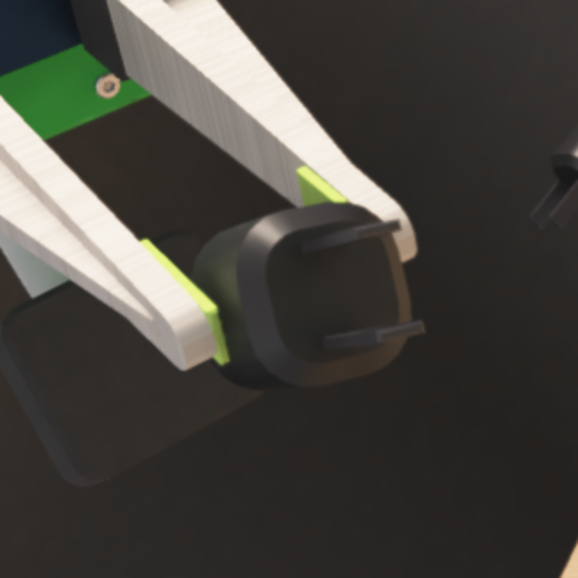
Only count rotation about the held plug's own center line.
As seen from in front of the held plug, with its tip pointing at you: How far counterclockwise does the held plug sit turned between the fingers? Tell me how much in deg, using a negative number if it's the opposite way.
-13
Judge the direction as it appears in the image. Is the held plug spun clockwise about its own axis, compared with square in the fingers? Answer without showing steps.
yes
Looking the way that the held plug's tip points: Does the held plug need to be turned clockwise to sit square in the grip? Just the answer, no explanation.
yes
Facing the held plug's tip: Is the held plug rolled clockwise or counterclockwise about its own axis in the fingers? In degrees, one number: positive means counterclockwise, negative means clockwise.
-13
